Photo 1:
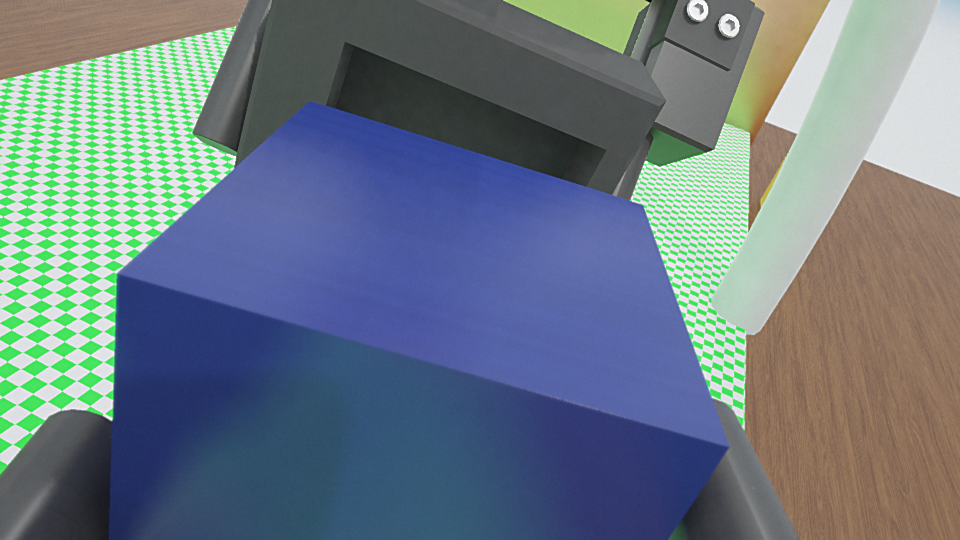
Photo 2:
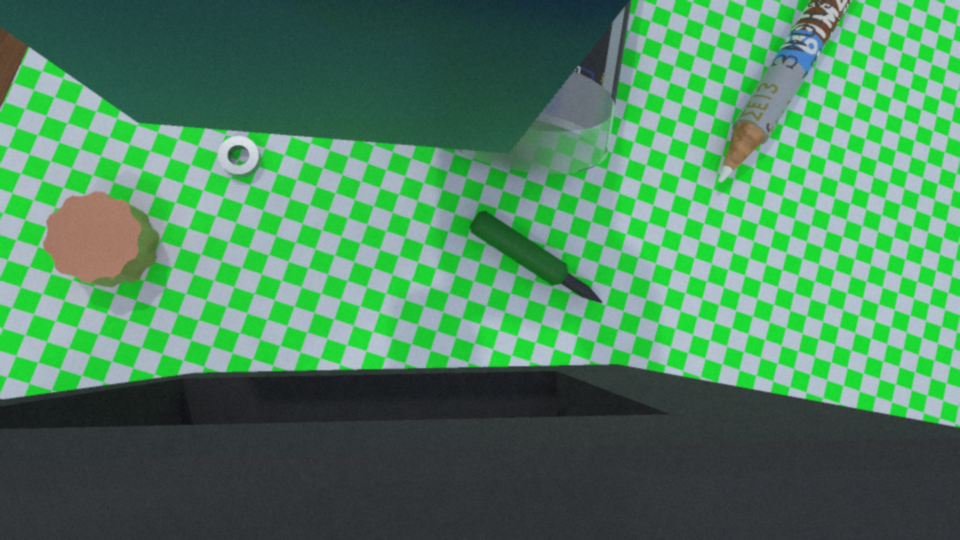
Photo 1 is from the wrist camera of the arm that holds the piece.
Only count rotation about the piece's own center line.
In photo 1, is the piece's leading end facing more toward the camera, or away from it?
Away
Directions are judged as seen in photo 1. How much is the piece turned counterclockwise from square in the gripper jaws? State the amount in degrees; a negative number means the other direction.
-17.7
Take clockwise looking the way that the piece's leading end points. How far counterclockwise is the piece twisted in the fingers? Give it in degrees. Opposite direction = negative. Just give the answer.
-17.7
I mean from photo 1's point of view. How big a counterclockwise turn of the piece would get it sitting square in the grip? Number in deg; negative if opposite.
17.7
